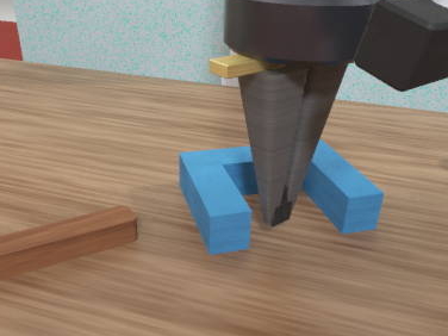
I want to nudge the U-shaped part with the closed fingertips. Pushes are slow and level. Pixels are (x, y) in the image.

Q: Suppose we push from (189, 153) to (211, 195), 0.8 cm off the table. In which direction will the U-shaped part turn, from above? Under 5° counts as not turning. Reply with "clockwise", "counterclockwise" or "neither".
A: counterclockwise
